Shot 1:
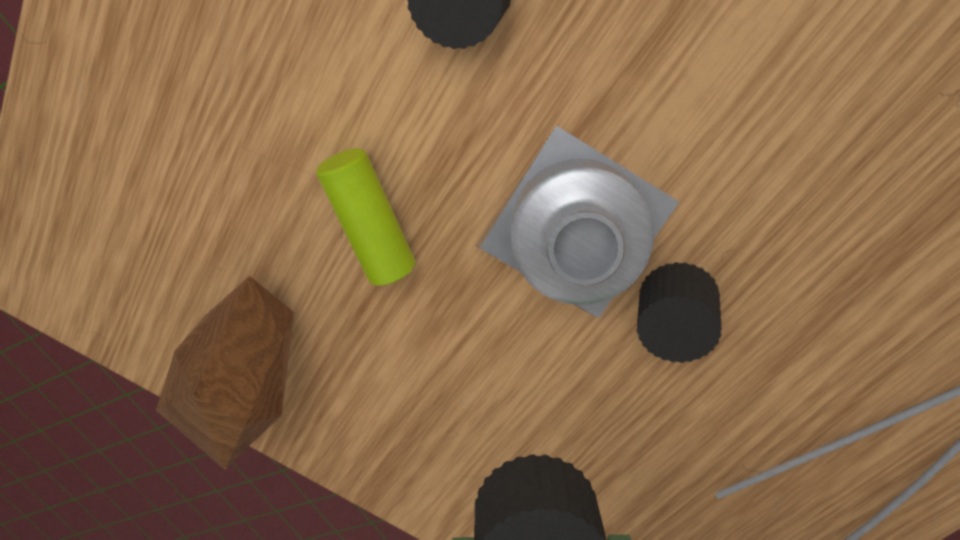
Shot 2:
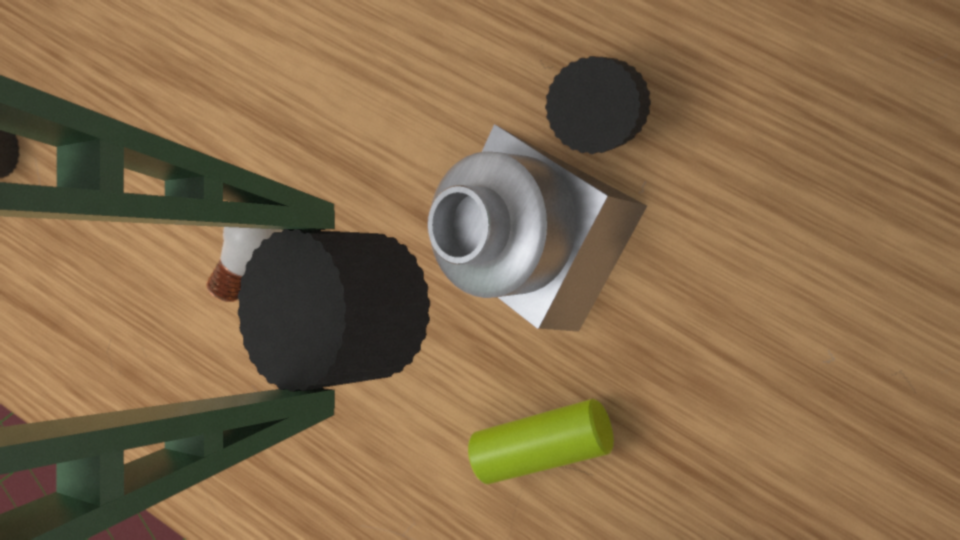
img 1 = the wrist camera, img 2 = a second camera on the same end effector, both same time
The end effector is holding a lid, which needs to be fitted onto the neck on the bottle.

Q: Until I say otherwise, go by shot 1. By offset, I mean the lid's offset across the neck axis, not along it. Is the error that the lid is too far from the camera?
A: Yes

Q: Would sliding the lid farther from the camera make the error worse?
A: Yes

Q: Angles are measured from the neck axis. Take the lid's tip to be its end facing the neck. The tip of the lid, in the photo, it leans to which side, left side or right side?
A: left

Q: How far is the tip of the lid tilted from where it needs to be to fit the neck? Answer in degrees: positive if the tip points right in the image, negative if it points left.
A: -2°

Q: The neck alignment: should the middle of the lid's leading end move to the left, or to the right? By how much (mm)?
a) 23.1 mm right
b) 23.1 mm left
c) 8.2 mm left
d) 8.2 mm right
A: a

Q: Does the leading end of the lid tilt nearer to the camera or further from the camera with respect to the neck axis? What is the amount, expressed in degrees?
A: nearer, 1°
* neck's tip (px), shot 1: (585, 249)
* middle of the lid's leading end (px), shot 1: (535, 508)
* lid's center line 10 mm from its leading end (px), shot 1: (538, 534)
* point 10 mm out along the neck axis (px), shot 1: (588, 258)
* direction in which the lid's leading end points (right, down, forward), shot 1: [0.00, -0.29, 0.96]
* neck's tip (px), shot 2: (457, 224)
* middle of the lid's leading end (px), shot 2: (374, 305)
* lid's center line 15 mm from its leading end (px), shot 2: (317, 308)
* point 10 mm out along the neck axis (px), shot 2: (436, 224)
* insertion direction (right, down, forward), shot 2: [0.60, -0.04, 0.80]
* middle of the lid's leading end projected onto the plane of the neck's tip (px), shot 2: (576, 283)
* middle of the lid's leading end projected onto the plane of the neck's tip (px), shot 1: (530, 371)

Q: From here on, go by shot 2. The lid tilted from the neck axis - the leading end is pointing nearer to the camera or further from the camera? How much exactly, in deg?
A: 0°

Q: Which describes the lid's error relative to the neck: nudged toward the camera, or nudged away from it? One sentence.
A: It's nudged toward the camera.

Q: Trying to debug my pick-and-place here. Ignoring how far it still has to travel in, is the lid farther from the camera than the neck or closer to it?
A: Closer
